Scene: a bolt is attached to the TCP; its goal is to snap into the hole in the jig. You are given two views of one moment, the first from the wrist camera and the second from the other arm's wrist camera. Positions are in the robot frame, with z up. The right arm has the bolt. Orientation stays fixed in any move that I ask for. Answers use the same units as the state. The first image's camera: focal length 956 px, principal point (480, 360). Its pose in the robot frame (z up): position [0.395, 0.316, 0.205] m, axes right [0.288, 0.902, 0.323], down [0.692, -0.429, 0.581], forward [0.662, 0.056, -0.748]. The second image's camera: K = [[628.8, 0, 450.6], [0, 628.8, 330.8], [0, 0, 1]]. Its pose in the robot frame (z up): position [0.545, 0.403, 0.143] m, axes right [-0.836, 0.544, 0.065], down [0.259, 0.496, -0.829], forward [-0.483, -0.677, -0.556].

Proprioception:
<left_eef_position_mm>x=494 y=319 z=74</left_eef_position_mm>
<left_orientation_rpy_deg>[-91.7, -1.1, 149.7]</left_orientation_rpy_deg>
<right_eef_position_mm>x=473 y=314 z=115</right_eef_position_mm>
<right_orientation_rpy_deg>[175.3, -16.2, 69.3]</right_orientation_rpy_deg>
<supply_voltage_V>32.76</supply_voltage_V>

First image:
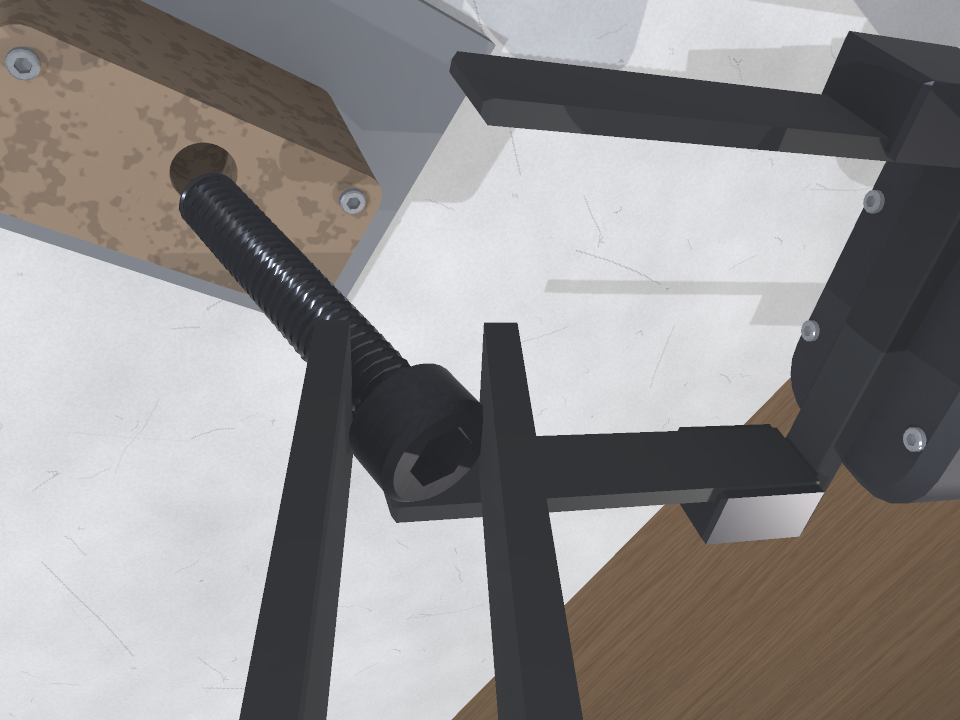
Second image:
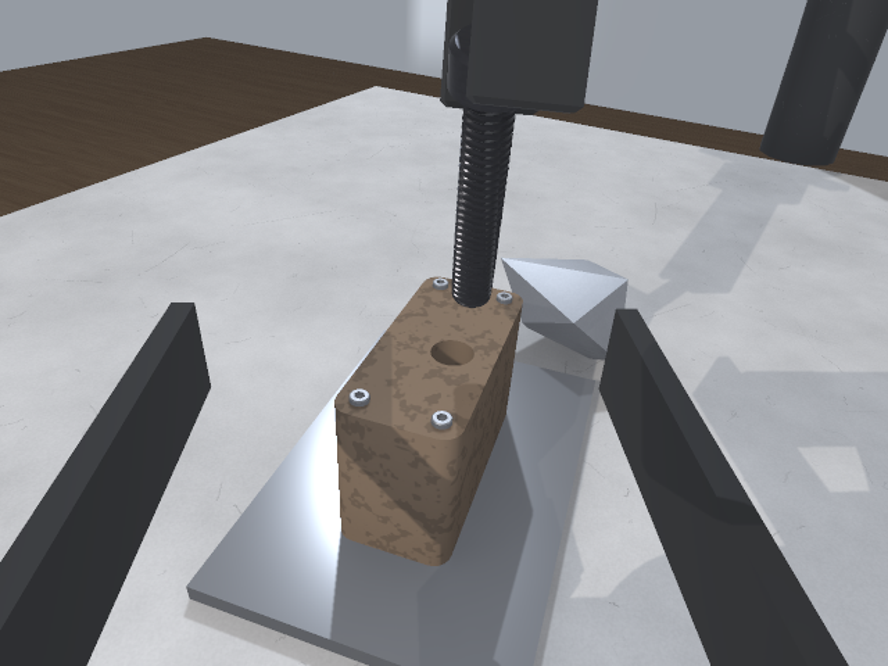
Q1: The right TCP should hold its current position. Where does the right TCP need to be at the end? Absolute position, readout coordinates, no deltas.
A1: x=473 y=314 z=115
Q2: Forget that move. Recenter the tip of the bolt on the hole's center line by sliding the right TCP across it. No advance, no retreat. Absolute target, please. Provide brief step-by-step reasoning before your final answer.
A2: Now at x=473 y=314 z=115
Move by x=4 y=-1 z=0
x: 473 + 4 = 477
y: 314 - 1 = 313
z: 115 + 0 = 115
So: x=477 y=313 z=115
